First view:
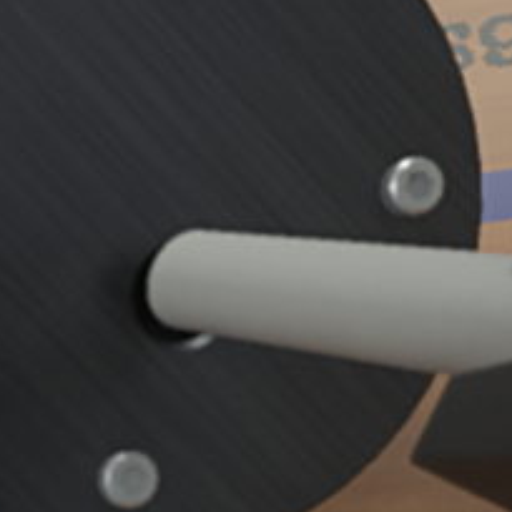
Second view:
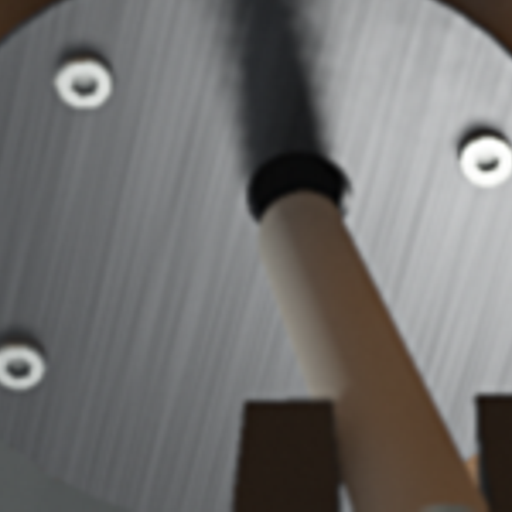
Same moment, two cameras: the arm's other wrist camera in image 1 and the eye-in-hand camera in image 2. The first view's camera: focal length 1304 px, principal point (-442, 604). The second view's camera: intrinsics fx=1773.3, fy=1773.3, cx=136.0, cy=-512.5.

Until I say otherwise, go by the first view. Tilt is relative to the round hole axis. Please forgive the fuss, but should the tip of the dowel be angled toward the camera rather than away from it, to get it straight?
No
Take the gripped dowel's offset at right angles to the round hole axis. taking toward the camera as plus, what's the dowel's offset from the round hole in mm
+1.2 mm
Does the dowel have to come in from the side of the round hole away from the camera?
No
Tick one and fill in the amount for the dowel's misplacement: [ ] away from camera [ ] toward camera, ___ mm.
Toward camera, 1.2 mm
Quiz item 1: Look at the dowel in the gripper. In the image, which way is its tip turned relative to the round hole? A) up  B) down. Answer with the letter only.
A
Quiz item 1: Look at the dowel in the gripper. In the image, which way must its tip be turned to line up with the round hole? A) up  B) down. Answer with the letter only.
B
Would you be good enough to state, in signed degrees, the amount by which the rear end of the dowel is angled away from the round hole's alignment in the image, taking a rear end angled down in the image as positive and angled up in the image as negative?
+16°
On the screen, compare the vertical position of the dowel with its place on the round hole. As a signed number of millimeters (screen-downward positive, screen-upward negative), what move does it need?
+1.2 mm
